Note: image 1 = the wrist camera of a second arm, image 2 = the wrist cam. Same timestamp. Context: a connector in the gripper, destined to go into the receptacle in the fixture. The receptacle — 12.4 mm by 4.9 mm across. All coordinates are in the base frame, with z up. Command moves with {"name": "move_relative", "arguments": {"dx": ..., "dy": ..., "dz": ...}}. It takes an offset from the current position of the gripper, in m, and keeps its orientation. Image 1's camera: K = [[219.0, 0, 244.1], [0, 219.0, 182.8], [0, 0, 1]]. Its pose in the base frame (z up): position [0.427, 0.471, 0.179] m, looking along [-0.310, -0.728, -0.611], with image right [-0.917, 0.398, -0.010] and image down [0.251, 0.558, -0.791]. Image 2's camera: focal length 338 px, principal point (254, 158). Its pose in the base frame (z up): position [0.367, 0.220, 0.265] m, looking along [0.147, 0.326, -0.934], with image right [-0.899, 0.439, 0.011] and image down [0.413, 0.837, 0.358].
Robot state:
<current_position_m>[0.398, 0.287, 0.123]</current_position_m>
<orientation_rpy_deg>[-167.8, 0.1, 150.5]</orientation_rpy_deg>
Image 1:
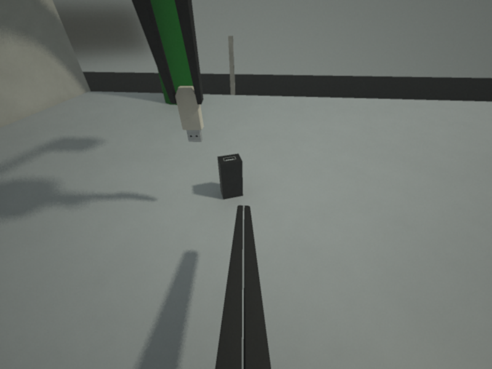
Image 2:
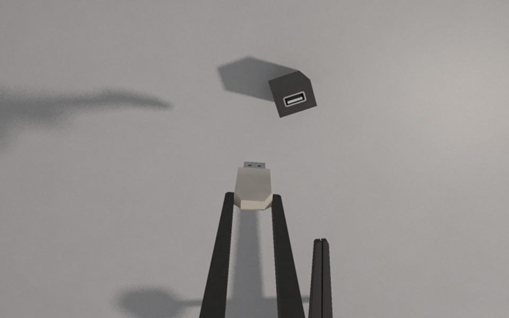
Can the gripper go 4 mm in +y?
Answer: {"name": "move_relative", "arguments": {"dx": 0.000, "dy": 0.004, "dz": 0.000}}
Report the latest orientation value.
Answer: [-167.8, 0.1, 150.5]
